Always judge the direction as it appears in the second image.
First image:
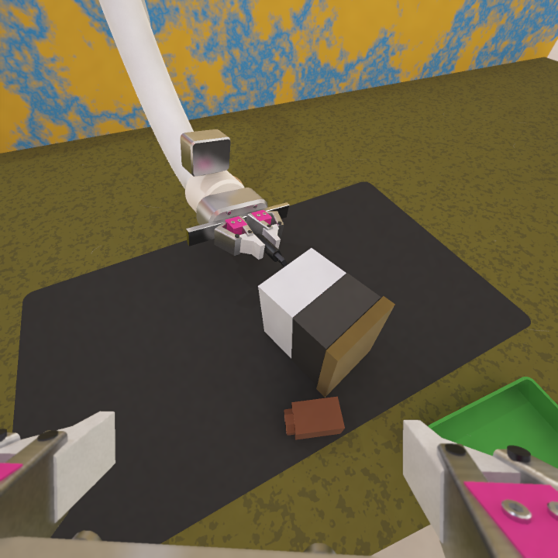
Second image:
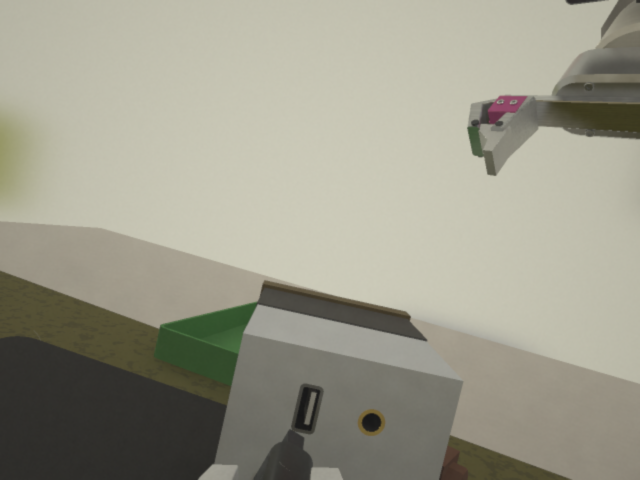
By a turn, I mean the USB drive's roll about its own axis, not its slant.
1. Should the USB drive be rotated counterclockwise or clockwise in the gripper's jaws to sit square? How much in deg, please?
counterclockwise, 31 degrees

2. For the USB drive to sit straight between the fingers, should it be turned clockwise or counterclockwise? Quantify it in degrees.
counterclockwise, 31 degrees
